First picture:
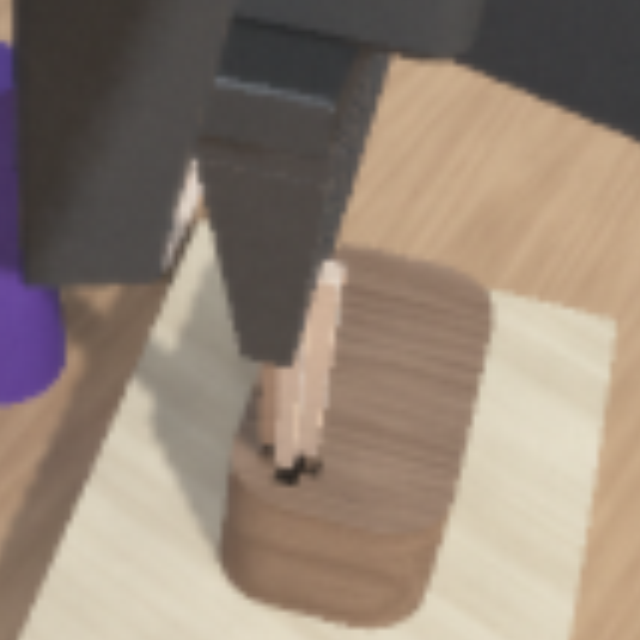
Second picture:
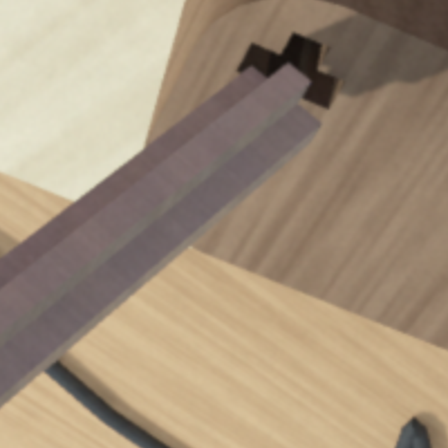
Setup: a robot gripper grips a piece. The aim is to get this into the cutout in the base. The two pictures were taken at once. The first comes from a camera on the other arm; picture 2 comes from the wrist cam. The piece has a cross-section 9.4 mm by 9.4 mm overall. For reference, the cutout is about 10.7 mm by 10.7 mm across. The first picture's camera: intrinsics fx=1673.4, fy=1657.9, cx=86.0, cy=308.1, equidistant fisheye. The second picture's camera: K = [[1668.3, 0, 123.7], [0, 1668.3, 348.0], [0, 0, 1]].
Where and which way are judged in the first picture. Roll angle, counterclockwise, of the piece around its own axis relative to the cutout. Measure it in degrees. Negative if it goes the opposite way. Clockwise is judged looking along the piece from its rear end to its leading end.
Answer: 0
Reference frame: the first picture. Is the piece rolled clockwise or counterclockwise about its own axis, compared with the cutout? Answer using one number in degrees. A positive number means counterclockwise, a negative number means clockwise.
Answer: 0
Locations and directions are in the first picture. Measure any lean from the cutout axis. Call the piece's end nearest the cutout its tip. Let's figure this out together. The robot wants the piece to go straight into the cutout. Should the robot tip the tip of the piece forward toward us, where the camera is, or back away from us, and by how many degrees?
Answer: Forward toward us, 26 degrees.
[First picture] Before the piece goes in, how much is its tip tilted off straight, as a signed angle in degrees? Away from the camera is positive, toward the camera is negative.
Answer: +26°
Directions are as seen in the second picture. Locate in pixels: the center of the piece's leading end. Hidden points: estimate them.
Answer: (282, 103)
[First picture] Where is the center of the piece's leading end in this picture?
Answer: (290, 441)
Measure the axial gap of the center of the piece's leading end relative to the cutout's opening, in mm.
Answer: 5.5 mm
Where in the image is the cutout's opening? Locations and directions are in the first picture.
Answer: (290, 461)
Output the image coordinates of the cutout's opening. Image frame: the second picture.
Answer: (290, 76)
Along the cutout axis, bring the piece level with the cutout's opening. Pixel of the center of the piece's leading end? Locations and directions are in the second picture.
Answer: (289, 70)
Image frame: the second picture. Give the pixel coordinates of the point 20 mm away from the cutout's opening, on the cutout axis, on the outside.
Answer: (264, 205)
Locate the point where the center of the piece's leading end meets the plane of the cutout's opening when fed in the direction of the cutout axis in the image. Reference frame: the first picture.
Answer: (286, 462)
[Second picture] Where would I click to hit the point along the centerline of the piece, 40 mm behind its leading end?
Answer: (41, 298)
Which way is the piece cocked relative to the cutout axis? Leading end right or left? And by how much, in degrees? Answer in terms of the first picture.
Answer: Right, 1 degree
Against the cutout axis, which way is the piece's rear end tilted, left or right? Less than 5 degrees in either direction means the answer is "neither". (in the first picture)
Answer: neither
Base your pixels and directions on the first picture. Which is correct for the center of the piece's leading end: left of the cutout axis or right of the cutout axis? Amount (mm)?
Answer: Left, 0.7 mm
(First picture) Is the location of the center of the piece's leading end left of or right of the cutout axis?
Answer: Left
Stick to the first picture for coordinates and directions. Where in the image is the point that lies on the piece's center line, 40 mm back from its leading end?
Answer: (296, 368)
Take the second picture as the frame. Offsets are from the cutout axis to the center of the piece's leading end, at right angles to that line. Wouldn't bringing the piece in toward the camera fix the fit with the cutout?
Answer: No
